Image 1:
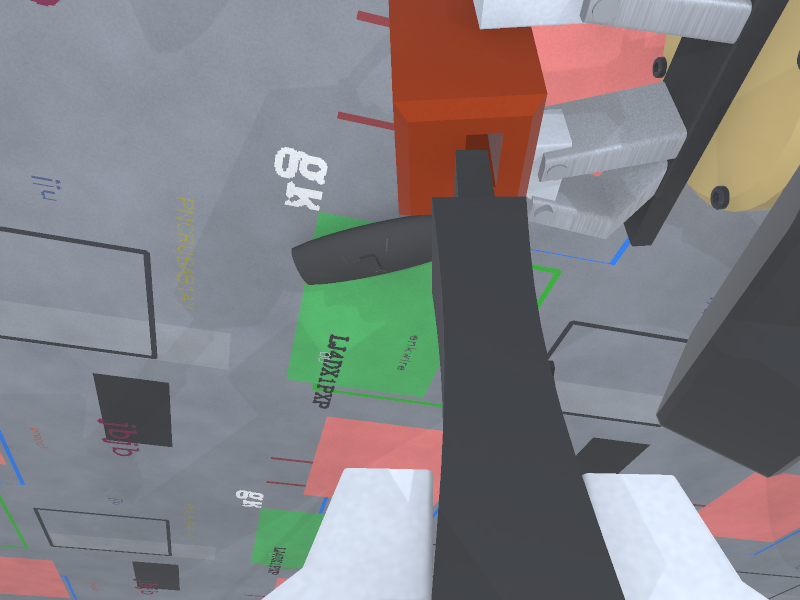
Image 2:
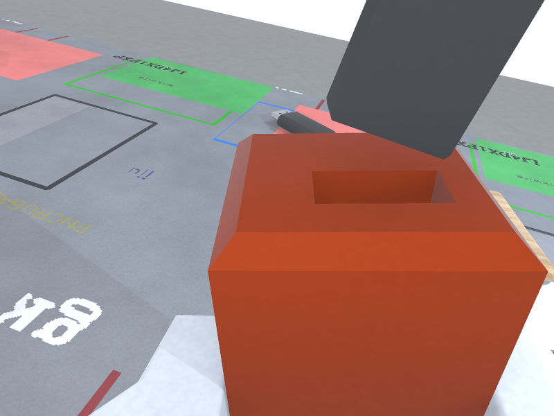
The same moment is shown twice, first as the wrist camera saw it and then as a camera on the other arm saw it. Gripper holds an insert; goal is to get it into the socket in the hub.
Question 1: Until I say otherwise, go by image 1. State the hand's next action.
Tilt the insert's tail end 21° to the far side, pivoting on its tip. Shift the insert 0.25 cm right and 0.07 cm to the far side. Then slide it straight in.
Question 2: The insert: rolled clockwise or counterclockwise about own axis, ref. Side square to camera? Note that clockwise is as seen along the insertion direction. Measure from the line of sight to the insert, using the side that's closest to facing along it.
clockwise
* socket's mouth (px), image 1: [481, 162]
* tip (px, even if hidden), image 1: [469, 181]
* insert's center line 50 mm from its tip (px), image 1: [491, 392]
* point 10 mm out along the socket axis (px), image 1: [488, 205]
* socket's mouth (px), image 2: [379, 186]
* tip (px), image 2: [383, 130]
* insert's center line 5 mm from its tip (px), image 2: [407, 82]
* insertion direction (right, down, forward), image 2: [0.03, 0.83, 0.56]
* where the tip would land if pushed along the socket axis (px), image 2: [378, 173]
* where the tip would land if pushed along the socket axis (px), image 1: [467, 161]
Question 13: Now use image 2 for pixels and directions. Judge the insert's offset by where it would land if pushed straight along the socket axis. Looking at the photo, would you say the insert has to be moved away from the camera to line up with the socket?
No
